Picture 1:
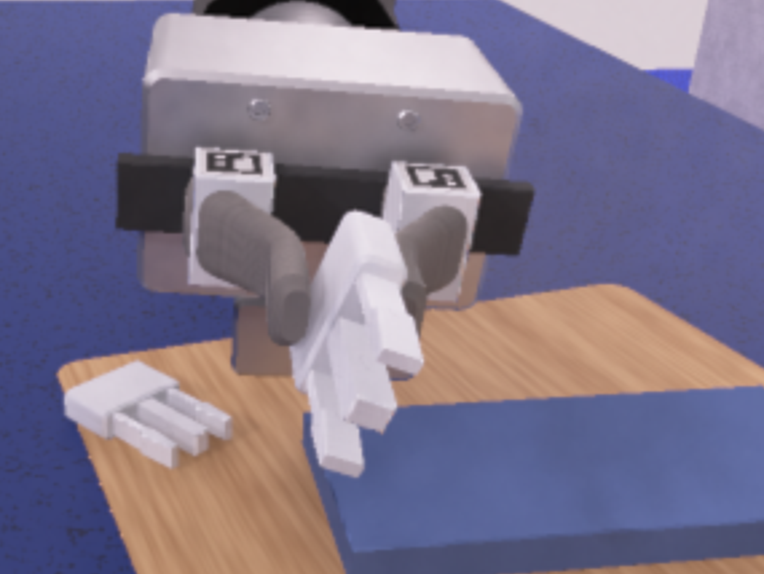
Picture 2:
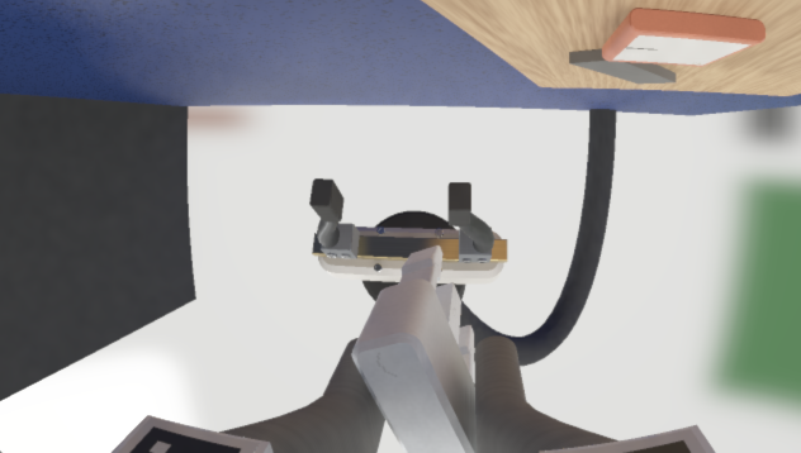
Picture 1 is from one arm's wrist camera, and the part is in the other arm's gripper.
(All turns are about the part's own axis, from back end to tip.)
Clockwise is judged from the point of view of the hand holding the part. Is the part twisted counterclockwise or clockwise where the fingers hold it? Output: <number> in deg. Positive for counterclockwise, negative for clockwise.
17
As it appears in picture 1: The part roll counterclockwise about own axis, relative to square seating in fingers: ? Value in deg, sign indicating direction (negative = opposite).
-17
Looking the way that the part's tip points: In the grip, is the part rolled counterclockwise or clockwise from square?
counterclockwise
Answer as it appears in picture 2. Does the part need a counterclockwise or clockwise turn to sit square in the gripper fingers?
clockwise
